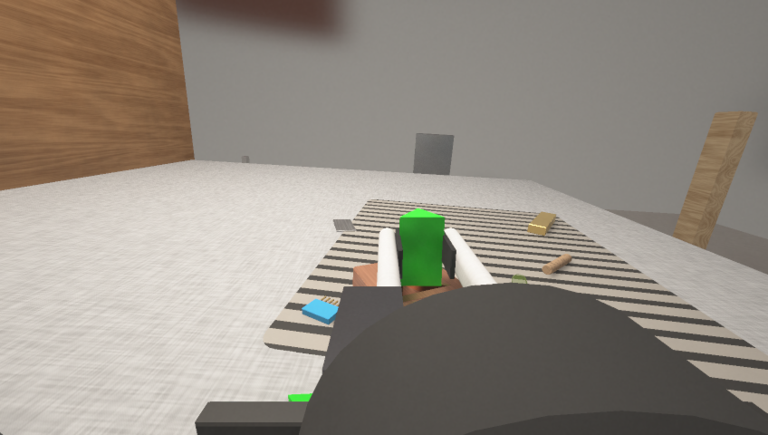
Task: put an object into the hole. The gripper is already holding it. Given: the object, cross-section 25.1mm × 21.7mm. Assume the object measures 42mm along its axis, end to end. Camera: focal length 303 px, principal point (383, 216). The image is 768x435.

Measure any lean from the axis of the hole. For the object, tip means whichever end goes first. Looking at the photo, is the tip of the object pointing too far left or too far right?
It's pointing too far right.

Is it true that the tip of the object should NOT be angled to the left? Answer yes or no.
no

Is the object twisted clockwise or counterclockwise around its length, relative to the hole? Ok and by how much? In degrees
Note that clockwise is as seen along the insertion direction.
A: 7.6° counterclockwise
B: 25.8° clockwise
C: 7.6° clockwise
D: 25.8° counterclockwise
B

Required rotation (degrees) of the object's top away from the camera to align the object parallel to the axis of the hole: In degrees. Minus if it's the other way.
-1.0
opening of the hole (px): (417, 282)
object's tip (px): (418, 280)
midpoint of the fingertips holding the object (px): (418, 240)
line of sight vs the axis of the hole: 61.8°
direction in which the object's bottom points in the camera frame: [0.00, 0.97, 0.26]
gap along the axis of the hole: 0.6 mm
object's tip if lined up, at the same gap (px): (417, 281)
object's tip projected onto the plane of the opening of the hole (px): (418, 281)
